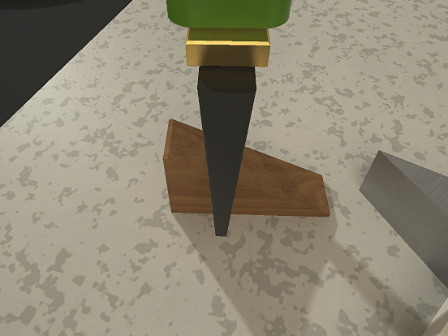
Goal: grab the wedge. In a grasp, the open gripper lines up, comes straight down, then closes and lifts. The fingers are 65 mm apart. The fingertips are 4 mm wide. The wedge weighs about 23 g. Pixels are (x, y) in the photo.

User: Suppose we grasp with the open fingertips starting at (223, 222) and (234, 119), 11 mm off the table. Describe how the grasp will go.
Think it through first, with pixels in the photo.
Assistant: Way in: clear.
The fingers overlap it by 19 mm from their tips.
Width at the pads: 22 mm
Once gripped, the pads press on it head-on.
Weight: about 23 g
Center of mass: (227, 177), 0 mm horizontally from the middle of where it's gripped
The pads can hold that.
Answer: It's held firmly, and lifts cleanly.
